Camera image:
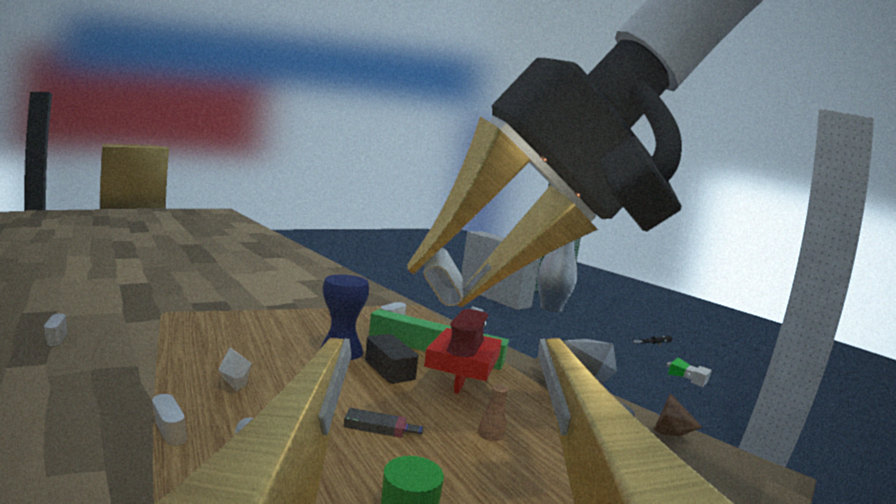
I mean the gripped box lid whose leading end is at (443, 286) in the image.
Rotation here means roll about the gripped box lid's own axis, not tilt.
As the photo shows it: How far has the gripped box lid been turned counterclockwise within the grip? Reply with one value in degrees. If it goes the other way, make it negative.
-21
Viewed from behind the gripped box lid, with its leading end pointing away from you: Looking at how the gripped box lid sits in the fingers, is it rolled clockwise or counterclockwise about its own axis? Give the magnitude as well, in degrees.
counterclockwise, 21°
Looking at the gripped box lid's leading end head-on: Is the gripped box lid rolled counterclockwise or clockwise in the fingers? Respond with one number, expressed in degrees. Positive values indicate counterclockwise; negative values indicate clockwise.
-21
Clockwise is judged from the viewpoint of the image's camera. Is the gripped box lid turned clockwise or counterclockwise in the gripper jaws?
clockwise
